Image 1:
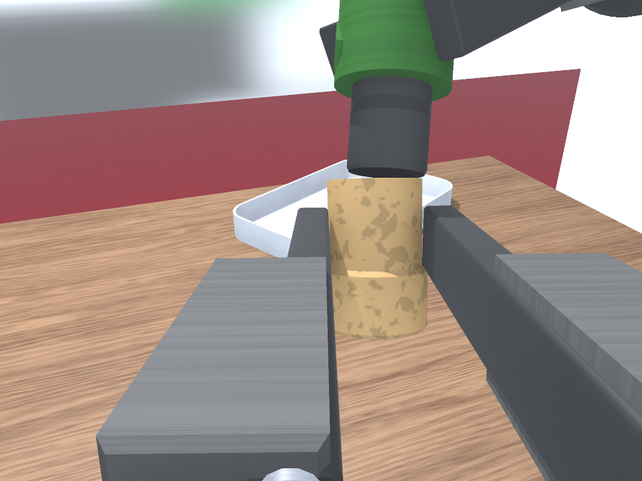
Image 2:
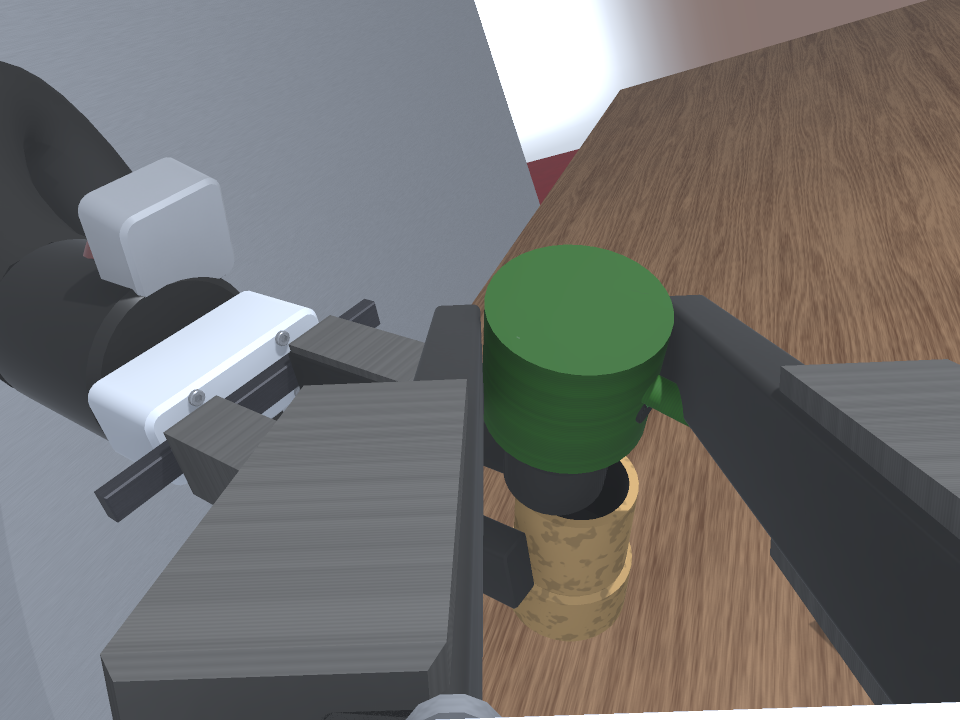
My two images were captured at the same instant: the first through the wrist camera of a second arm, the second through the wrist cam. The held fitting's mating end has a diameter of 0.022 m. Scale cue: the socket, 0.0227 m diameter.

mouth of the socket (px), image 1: (374, 179)
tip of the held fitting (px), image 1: (386, 173)
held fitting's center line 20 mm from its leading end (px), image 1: (391, 101)
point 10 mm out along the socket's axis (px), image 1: (373, 143)
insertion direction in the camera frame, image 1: [0.01, 1.00, 0.08]
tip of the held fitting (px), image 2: (553, 473)
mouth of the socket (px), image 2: (576, 478)
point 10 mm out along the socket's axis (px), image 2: (580, 446)
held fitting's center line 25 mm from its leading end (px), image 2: (564, 400)
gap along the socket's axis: 1.5 mm
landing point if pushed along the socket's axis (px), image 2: (553, 478)
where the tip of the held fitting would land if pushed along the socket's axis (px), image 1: (386, 178)
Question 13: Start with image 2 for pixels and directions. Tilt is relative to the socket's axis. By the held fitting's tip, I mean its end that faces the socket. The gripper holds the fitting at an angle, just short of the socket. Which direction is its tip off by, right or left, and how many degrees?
Left, 2.5 degrees
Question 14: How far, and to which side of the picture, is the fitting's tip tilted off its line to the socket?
2.5° to the left
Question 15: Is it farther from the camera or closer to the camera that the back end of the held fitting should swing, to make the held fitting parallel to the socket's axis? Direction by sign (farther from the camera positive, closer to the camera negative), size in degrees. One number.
6.8
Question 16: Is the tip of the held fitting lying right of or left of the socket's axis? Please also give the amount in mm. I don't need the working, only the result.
5.1 mm left
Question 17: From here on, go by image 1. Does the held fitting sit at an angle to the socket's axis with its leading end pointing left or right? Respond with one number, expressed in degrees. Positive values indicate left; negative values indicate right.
4.3
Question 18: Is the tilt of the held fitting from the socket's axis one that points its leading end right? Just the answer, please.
no
